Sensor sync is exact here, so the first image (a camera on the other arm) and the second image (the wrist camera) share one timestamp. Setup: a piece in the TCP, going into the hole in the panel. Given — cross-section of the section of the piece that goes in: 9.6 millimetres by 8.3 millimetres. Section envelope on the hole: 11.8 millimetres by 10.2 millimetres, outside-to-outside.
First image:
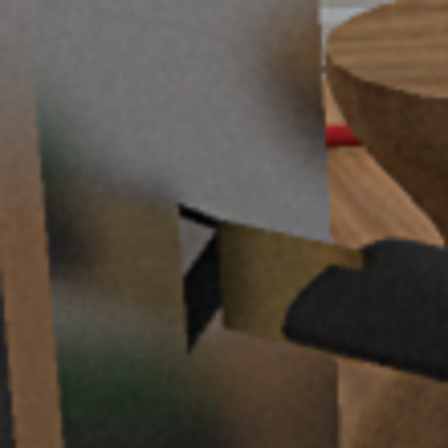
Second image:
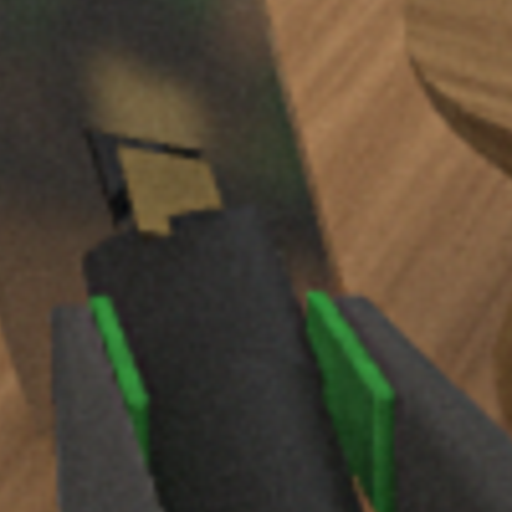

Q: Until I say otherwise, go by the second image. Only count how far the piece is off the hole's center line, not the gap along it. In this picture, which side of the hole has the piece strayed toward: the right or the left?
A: It has strayed toward the right.

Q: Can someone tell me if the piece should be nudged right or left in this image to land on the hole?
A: It should be nudged left.

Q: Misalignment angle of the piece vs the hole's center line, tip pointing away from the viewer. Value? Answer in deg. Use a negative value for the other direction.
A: -1

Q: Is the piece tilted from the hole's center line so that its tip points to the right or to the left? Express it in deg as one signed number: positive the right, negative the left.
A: 0
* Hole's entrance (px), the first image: (212, 265)
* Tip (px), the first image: (239, 262)
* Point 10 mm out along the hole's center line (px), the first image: (308, 287)
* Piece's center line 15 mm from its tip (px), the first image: (388, 297)
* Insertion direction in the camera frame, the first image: [-0.80, -0.08, 0.59]
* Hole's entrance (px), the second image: (134, 170)
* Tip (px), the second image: (155, 174)
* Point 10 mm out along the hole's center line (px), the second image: (149, 227)
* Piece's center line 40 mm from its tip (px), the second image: (230, 445)
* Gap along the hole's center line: 1.4 mm
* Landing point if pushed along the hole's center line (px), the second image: (153, 167)
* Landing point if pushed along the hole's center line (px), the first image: (226, 259)
